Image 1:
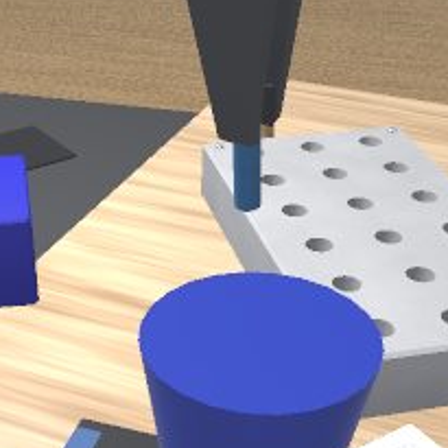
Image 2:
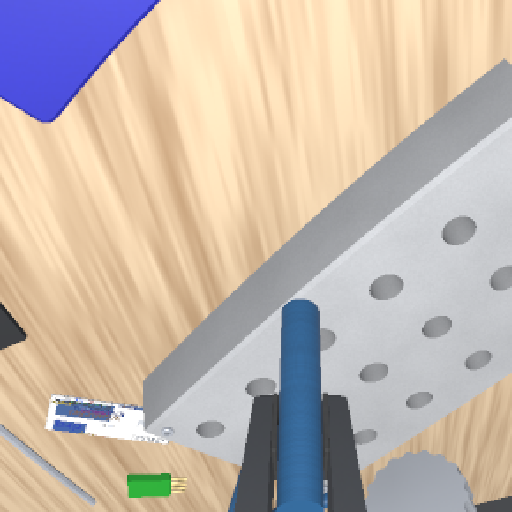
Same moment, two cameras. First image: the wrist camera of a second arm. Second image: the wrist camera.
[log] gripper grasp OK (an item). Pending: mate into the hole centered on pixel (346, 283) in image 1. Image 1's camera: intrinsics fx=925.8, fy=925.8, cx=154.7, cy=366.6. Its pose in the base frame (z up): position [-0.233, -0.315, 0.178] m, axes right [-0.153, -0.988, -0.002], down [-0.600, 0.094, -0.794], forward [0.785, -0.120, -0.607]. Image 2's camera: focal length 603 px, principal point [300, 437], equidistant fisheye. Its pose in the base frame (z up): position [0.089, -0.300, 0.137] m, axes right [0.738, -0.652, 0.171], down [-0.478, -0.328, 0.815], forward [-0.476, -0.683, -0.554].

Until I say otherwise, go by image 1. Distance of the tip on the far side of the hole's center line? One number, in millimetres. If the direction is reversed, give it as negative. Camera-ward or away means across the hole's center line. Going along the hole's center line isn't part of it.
25
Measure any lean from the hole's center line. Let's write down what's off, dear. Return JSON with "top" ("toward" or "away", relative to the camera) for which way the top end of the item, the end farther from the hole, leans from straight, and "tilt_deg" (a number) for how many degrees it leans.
{"top": "toward", "tilt_deg": 9}
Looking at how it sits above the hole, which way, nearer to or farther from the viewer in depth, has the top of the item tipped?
Toward the viewer
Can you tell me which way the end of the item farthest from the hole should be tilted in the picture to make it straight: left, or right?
Right
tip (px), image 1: [247, 203]
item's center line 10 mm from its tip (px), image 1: [247, 178]
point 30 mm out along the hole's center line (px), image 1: [359, 196]
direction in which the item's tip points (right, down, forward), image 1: [0.09, 0.69, 0.72]
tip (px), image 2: [300, 312]
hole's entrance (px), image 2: [261, 387]
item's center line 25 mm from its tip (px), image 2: [300, 395]
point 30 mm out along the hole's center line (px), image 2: [275, 472]
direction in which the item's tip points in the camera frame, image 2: [0.00, -0.83, 0.56]
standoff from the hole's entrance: 12 mm
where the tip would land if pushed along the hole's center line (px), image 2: [292, 280]
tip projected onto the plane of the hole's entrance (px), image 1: [245, 235]
